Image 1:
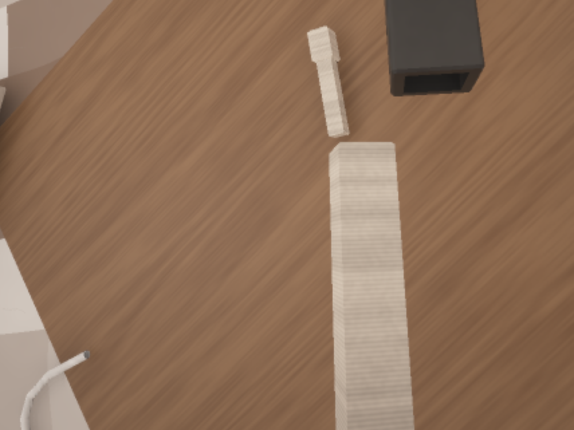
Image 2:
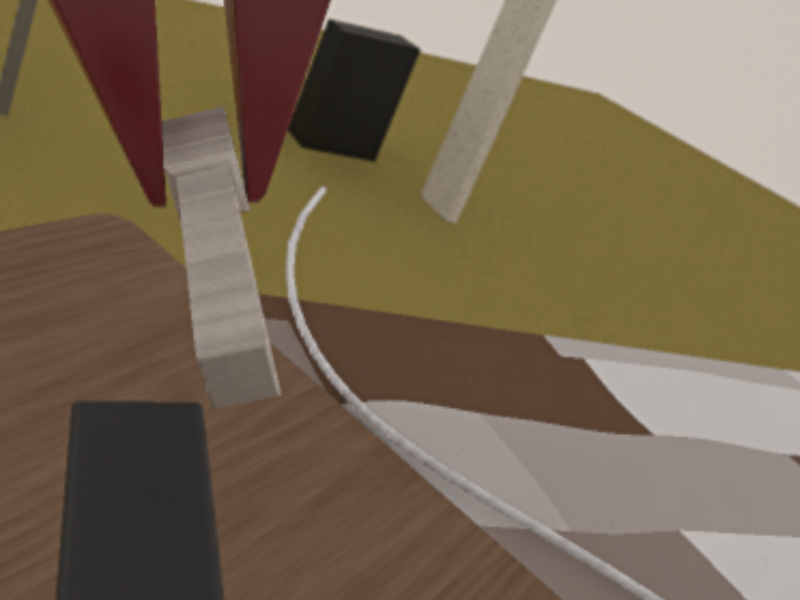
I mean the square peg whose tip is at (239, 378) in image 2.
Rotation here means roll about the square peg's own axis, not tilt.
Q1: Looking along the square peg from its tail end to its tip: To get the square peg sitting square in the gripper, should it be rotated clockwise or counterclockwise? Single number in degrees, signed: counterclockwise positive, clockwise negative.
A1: 12
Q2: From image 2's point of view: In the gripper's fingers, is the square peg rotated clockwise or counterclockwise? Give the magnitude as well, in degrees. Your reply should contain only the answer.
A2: counterclockwise, 12°
